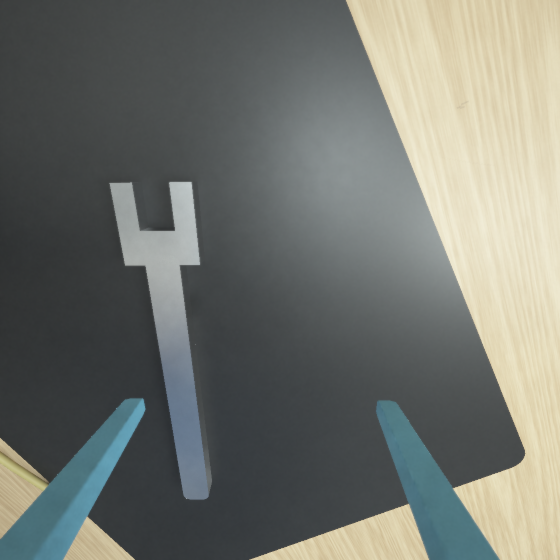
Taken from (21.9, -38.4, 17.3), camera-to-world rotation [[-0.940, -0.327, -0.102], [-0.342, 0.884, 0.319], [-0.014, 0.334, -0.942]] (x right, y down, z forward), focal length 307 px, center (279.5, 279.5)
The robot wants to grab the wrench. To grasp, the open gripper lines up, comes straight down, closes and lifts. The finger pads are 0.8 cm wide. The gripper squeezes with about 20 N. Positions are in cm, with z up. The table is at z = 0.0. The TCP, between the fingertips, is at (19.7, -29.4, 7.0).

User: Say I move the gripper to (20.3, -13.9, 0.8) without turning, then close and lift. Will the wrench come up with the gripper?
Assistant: No

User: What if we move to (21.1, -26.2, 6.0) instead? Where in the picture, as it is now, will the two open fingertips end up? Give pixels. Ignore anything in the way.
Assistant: (110, 431) and (314, 433)

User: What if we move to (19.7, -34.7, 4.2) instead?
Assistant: (195, 269) and (411, 270)

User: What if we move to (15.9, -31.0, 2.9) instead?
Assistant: (253, 347) and (433, 348)
